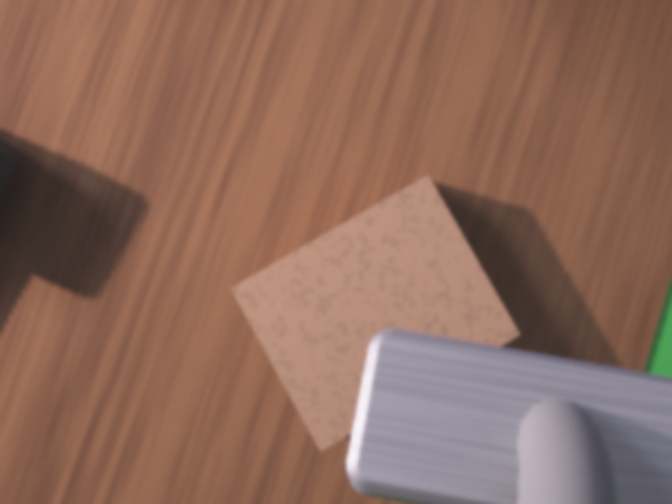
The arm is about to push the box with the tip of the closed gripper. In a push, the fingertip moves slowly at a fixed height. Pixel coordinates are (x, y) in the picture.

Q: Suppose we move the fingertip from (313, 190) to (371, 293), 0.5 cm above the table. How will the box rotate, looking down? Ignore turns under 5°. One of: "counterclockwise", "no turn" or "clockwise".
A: no turn

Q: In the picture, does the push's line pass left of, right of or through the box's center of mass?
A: Through it

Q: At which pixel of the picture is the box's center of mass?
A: (377, 306)

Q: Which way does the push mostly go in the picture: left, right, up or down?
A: down
